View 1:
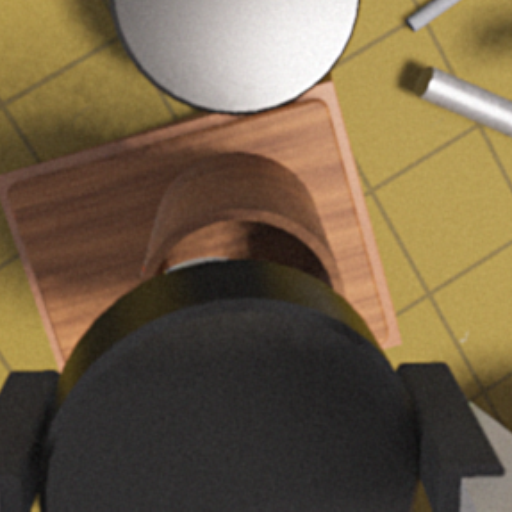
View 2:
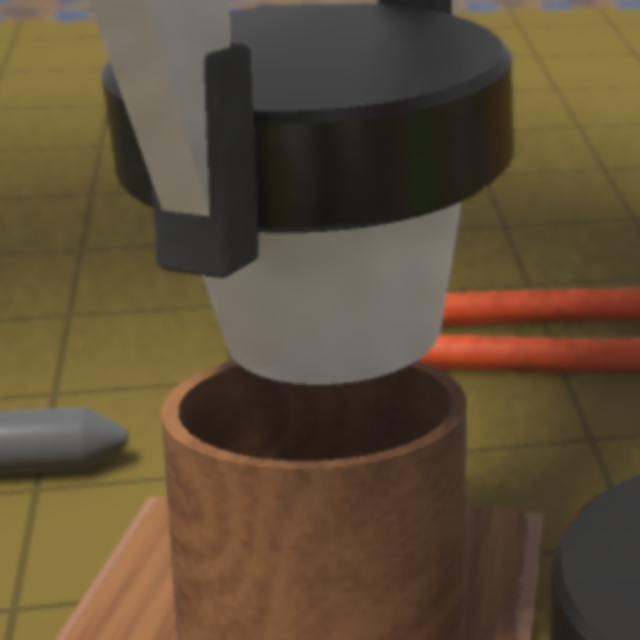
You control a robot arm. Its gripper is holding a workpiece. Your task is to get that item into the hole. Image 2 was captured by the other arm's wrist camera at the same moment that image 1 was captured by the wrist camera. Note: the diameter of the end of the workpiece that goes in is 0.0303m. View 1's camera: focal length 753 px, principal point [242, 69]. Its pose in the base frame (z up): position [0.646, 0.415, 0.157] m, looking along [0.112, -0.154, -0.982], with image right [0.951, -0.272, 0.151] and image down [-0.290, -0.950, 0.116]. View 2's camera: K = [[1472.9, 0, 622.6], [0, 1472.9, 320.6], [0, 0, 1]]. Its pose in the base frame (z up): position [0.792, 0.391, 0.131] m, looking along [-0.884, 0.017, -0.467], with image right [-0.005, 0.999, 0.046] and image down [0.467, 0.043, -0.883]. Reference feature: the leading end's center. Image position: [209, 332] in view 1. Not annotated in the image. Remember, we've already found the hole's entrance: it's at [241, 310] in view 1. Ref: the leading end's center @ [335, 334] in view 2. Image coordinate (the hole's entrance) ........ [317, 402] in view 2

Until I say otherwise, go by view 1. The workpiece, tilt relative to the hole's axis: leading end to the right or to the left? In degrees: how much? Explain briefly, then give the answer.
Leading end at [209, 332]
30 mm back along its center line: [233, 464]
If it were straight, that would be at [203, 464]
The difference has a component of 29.6 px to the right
At about 8.87 px/mm, that's 29.6 / 8.87 = 3.3 mm
Its back end leans asin(3.3 / 30) = 6° that way, so its leading end points to the left
Final answer: Left, 6 degrees
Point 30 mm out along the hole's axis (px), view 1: [246, 426]
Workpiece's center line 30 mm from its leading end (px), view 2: [313, 83]
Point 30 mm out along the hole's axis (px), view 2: [310, 145]
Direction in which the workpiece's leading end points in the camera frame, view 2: [-0.01, 0.90, 0.44]
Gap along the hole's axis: 6.6 mm
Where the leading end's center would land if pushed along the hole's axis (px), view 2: [336, 386]
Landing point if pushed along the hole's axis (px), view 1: [210, 311]
